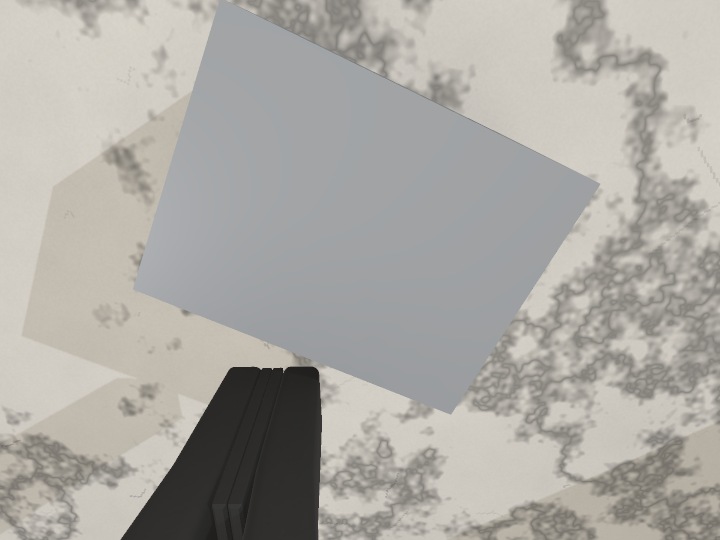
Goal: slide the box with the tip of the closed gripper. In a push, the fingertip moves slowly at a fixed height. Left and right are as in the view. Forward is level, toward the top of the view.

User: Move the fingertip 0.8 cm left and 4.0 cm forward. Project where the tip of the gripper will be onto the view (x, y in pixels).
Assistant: (223, 233)

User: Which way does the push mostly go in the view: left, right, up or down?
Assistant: up

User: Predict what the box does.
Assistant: It slides, and turns clockwise by about 30° (seen from above).
